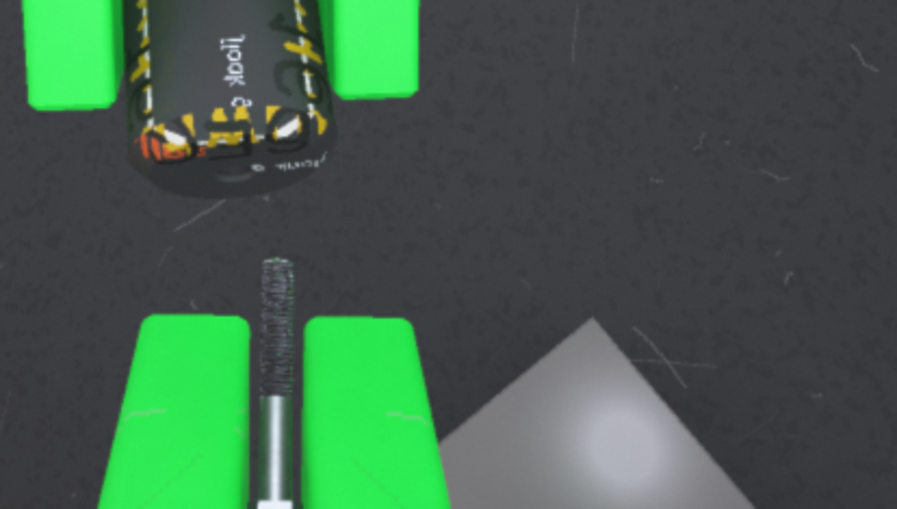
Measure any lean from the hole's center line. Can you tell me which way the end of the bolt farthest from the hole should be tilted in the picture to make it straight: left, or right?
Right
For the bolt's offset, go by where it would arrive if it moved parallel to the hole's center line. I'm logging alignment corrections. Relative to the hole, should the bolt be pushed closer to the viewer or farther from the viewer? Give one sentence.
It should be pushed farther from the viewer.
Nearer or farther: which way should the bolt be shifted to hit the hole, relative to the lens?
Farther
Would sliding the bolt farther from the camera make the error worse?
No
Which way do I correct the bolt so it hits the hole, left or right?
left
